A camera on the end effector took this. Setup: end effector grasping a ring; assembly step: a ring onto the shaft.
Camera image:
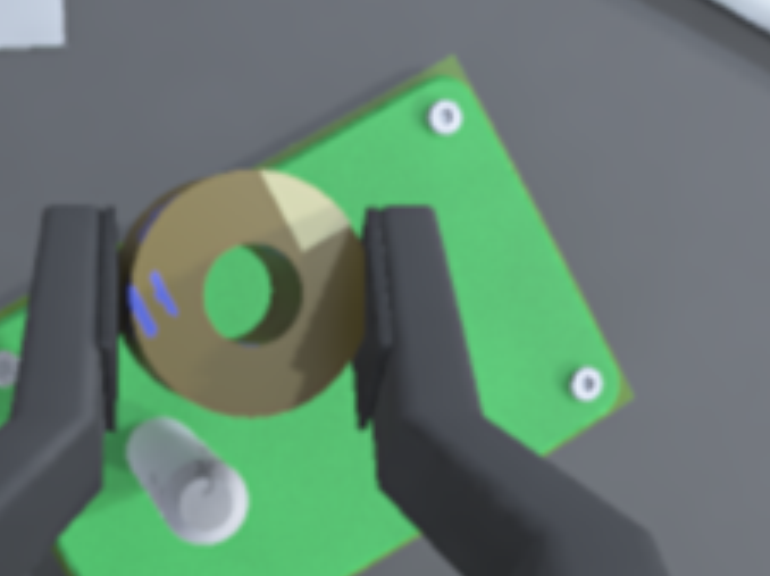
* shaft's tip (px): (206, 504)
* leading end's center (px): (224, 290)
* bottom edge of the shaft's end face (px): (206, 531)
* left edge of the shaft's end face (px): (179, 505)
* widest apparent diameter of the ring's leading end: 229 px
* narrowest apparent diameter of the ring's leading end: 220 px
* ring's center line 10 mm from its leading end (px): (251, 294)
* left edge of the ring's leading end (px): (110, 291)
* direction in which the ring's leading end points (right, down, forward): [-0.20, 0.04, 0.98]
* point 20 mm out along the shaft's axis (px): (240, 544)

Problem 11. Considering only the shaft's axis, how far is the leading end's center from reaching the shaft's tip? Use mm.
Hard to tell when looking along the axis: about 0 to 7 mm. A look from the side would settle it.
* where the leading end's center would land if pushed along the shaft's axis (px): (222, 290)
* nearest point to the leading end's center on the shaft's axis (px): (208, 506)

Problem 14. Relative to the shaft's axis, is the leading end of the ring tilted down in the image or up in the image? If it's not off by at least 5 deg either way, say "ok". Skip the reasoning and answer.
ok

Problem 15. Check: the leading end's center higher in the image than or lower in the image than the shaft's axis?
higher
